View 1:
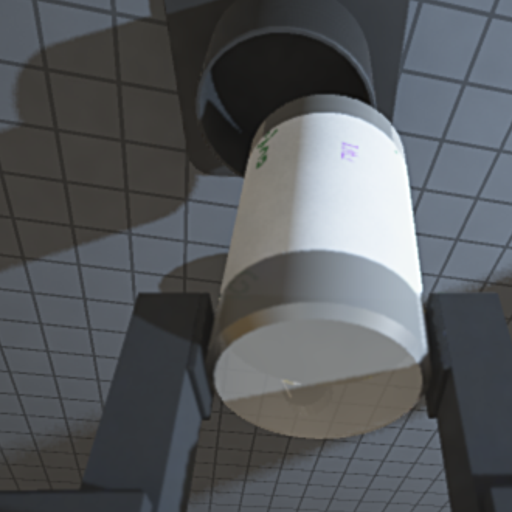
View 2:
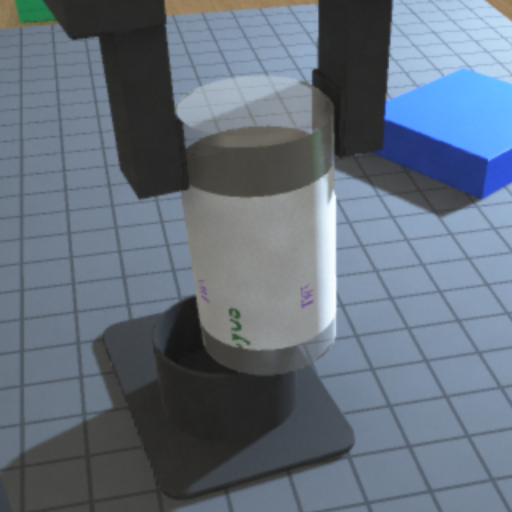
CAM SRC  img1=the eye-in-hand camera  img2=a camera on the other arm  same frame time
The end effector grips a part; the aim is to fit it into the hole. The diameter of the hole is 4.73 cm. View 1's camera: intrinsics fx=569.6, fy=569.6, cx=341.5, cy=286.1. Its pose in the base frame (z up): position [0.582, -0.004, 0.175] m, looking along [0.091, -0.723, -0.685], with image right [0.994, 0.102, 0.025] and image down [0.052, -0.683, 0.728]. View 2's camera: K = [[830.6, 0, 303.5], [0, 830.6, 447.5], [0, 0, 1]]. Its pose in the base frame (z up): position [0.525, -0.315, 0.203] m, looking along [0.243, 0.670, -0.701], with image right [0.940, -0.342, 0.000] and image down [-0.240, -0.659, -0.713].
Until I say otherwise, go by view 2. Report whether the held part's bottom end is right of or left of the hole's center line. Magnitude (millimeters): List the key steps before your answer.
Leading end at [269, 336], hole at [224, 329]
Gap along the axis ≈ 2.3 mm
Pushed straight in, it lands at [270, 342]
Its miss has a component of 44.4 px right
Scale that way ≈ 2.95 px/mm
Offset = 44.4 / 2.95 = 15.1 mm
Final answer: right, 15.1 mm
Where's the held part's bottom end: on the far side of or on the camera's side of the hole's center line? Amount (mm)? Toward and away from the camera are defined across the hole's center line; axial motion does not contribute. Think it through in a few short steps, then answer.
View 2: leading end at [269, 336], hole at [224, 329]
View 1: leading end at [327, 162], hole at [286, 118]
Let g be the gap along the axis, d the offset away from view 2's camera, and s the offset to the right in view 2
s ≈ 15.1 mm
In view 2 it looks -3.4 mm out along the axis: 0.81 g + 0.59 d - 0.02 s = -3.4
In view 1 it looks 11.1 mm out along the axis: 0.51 g - 0.84 d + 0.19 s = 11.1
Solving: g = 2.3 mm, d = -8.4 mm
Final answer: camera's side, 8.4 mm
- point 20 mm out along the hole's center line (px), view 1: [283, 160]
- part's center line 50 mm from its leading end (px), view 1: [322, 285]
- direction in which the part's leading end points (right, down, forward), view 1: [0.01, -0.72, 0.70]
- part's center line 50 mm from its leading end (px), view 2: [258, 199]
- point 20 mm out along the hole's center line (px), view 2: [220, 280]
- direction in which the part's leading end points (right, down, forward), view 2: [0.04, 0.71, 0.70]
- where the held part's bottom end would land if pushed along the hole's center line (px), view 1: [327, 158]
